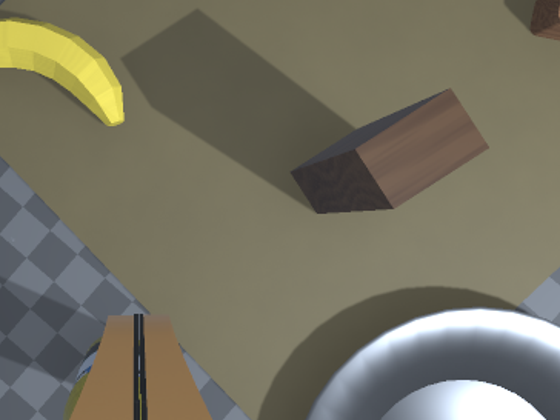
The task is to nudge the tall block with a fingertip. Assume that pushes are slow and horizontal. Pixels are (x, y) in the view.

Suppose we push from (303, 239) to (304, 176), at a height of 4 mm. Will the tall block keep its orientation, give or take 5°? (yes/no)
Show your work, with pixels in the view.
In the view, it goes mostly up.
The center of mass is at (372, 162). Projected to the push's height, it's at (339, 170).
The push's line passes left of the center of mass.
Pushing up, left of the center of mass, turns it clockwise.
Answer: no
